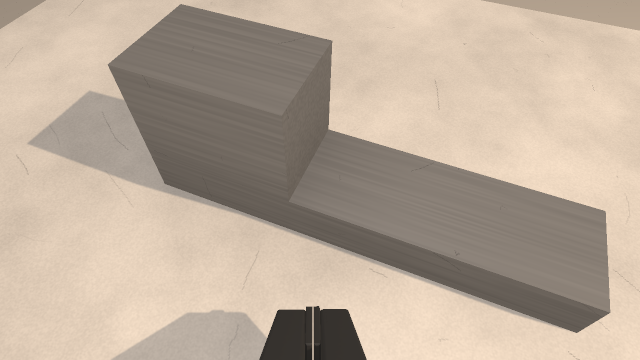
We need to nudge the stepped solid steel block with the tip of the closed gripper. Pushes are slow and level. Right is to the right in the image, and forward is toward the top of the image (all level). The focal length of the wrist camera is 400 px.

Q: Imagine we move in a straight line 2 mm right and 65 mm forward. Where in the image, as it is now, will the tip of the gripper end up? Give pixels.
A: (321, 134)

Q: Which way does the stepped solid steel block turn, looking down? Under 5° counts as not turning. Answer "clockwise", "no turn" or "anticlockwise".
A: no turn
